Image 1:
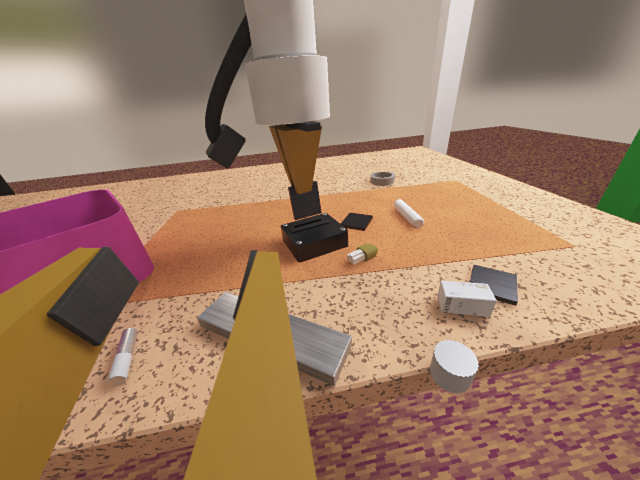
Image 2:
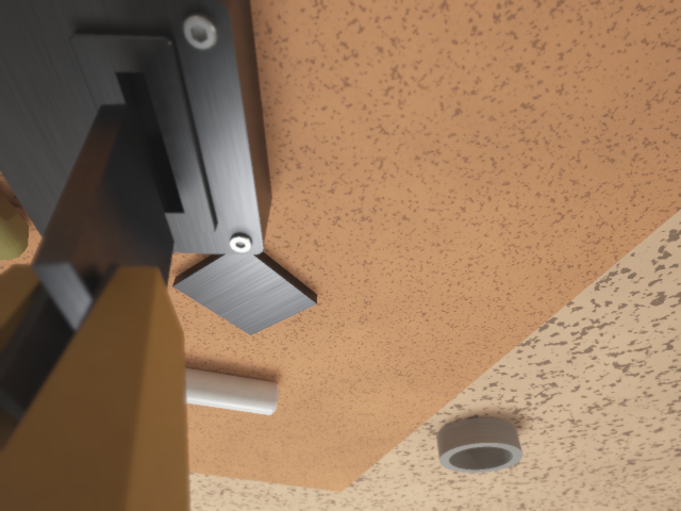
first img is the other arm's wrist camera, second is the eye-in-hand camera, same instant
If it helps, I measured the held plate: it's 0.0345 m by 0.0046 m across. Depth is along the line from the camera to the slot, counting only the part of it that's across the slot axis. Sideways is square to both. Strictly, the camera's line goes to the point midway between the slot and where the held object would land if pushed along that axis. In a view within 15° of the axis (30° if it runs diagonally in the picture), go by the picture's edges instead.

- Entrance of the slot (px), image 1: (308, 223)
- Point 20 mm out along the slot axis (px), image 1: (306, 208)
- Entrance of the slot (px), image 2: (154, 151)
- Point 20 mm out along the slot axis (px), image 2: (122, 213)
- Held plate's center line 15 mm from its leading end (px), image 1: (306, 204)
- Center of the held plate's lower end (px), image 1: (308, 216)
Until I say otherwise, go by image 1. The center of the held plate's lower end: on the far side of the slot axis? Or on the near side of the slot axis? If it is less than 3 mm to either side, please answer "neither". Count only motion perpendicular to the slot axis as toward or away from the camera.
neither
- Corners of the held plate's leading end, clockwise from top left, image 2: (101, 104), (128, 102), (174, 240), (154, 242)
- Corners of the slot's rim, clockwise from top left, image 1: (293, 226), (320, 218), (322, 220), (295, 228)
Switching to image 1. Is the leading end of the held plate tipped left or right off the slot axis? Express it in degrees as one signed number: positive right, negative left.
3
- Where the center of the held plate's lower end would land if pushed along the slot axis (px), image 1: (308, 223)
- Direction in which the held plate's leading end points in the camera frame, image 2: [-0.15, -0.71, 0.69]
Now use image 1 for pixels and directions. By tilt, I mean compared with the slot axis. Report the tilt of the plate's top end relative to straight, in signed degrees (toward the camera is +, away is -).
-8°
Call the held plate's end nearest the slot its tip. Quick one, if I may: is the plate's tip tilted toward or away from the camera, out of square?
Toward
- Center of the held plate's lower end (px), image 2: (142, 181)
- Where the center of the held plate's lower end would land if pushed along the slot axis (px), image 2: (155, 156)
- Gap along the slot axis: 9.1 mm
